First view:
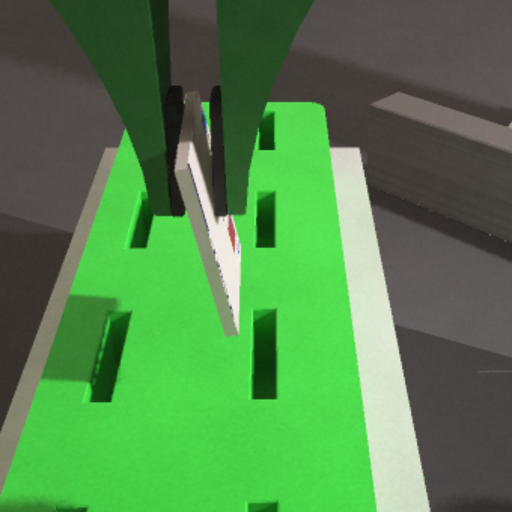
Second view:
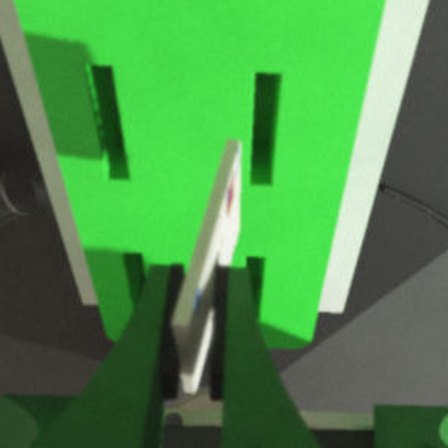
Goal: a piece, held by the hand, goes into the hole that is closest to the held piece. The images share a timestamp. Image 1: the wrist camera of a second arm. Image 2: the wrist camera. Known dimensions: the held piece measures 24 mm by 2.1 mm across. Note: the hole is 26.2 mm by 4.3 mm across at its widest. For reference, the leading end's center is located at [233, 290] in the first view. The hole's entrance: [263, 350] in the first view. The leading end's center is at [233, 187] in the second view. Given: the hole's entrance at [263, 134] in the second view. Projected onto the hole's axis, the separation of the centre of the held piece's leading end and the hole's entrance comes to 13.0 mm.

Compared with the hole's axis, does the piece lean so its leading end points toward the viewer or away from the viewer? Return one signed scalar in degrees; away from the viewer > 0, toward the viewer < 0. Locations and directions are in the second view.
-5
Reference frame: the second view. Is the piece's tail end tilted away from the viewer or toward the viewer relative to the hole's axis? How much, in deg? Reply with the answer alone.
5° away
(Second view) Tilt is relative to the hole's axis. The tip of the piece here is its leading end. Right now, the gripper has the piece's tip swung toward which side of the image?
Right
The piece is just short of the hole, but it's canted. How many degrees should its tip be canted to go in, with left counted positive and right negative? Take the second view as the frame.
+11°
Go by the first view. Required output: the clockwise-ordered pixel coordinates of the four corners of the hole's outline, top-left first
[253, 308], [275, 308], [276, 397], [250, 398]
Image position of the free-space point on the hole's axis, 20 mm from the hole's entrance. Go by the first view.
[262, 254]
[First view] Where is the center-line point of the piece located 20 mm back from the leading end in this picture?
[205, 193]
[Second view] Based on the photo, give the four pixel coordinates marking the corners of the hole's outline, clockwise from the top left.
[254, 73], [281, 74], [271, 186], [249, 185]
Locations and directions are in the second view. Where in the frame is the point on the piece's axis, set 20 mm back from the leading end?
[205, 290]
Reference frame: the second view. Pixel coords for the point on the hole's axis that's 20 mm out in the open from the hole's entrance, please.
[263, 221]
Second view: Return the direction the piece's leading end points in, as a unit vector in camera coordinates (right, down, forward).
[0.19, -0.84, 0.50]
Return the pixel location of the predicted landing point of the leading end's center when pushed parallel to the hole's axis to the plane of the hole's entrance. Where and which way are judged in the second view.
[235, 133]
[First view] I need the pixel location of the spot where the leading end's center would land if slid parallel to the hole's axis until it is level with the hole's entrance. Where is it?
[236, 350]
